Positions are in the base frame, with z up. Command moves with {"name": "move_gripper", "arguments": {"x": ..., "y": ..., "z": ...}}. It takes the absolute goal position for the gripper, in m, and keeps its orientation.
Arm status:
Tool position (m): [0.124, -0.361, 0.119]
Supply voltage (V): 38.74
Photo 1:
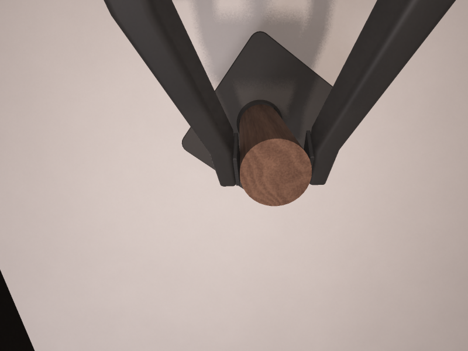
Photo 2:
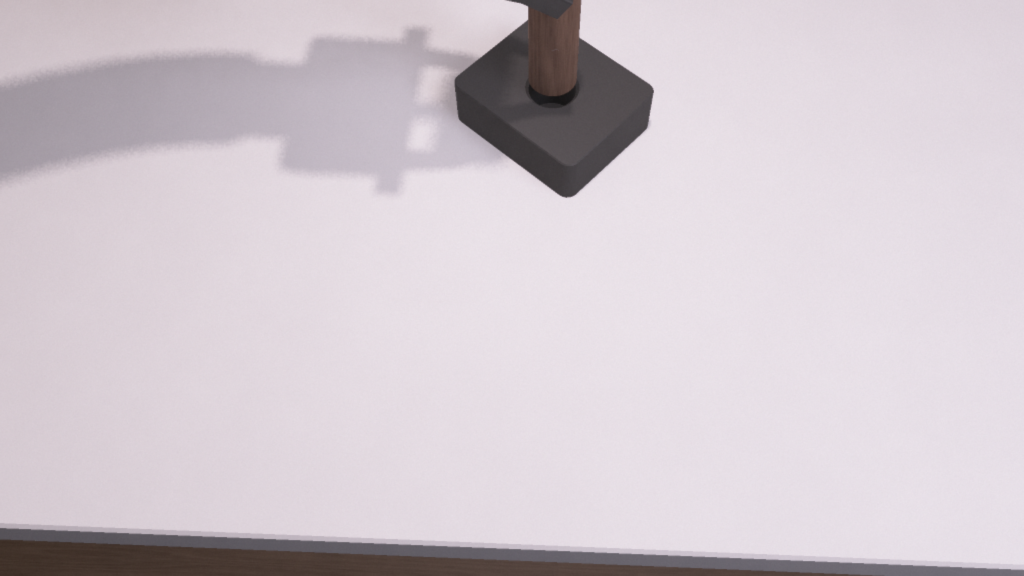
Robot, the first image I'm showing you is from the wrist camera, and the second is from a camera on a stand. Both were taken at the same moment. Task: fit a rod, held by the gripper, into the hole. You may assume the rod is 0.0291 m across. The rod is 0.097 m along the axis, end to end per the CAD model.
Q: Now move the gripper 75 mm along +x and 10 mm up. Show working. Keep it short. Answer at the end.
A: Now at [0.124, -0.361, 0.119]
Move by [0.075, 0.000, 0.010]
x: 0.124 + 0.075 = 0.199
y: -0.361 + 0.000 = -0.361
z: 0.119 + 0.010 = 0.129
Final answer: {"name": "move_gripper", "arguments": {"x": 0.199, "y": -0.361, "z": 0.129}}
